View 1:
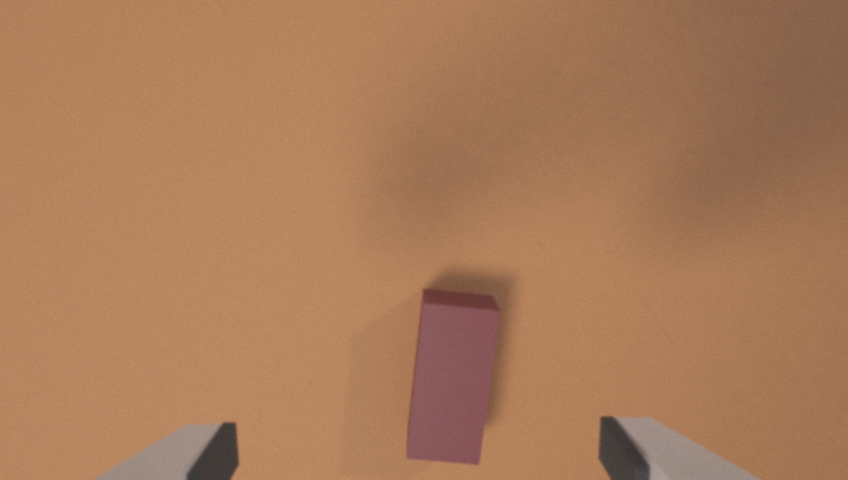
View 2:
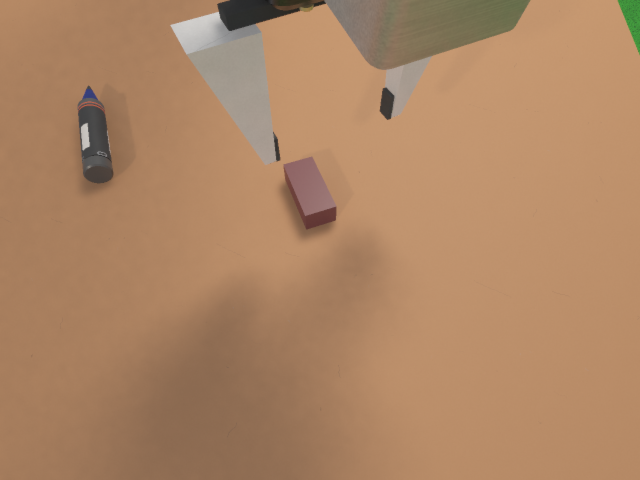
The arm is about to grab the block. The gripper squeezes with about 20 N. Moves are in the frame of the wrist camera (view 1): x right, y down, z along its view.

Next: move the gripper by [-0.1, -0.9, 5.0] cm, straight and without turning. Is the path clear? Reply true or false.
true

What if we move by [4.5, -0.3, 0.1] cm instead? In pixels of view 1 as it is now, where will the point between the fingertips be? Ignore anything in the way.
[671, 420]

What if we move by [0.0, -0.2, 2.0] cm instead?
[420, 395]
